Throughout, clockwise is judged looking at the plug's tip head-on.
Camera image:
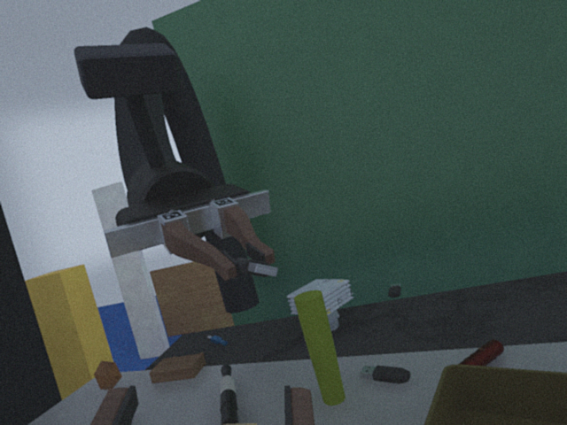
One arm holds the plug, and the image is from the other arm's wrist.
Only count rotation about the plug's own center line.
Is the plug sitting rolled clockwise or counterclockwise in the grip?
Clockwise
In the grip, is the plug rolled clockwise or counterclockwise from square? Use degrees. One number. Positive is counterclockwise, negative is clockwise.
-29
